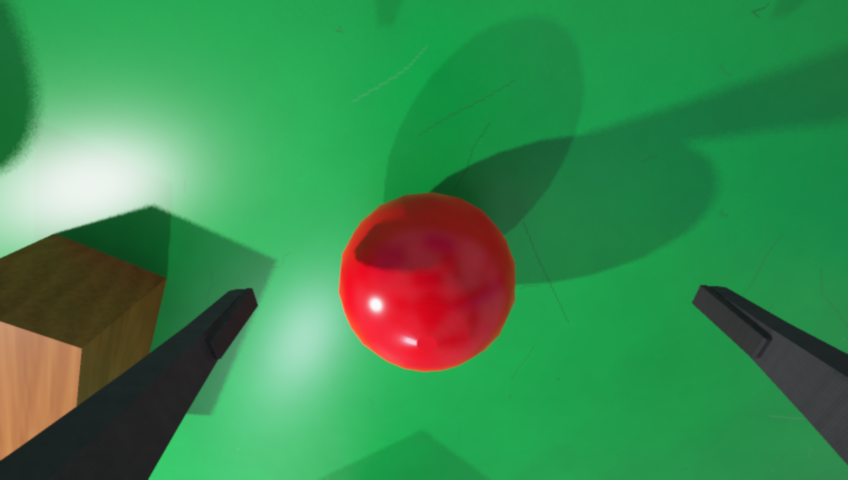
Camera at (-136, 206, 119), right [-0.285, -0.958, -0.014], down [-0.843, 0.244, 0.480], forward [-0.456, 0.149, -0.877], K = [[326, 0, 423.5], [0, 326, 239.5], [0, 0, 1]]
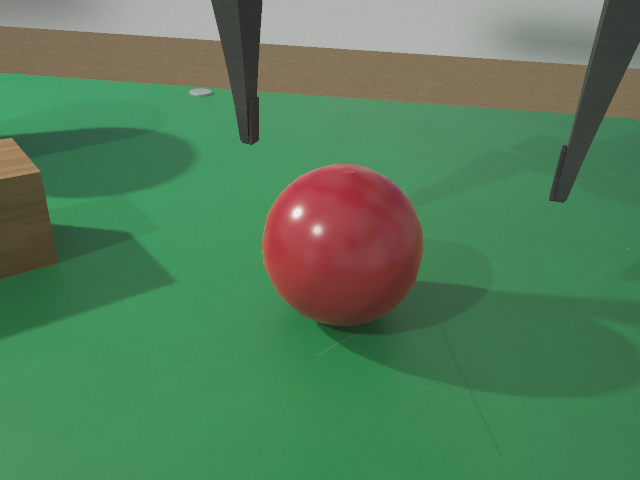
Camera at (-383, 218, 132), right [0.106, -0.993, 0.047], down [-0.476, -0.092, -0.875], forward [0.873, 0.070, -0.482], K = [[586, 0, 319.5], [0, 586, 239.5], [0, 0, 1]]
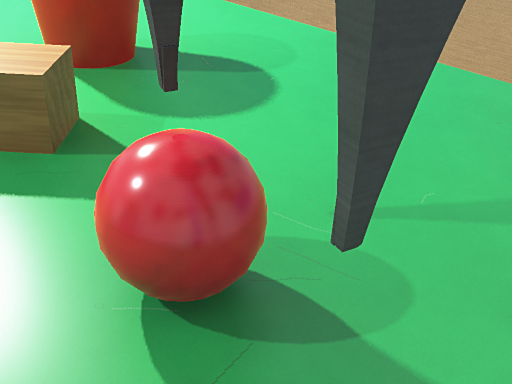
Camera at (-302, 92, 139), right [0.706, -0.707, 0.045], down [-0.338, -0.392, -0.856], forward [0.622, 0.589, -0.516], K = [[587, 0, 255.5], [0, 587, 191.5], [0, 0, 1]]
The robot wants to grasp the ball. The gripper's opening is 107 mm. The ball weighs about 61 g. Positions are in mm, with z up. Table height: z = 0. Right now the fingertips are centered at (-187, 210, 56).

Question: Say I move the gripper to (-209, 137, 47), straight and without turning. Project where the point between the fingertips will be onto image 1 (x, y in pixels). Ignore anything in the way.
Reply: (755, 276)

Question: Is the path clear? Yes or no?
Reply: No
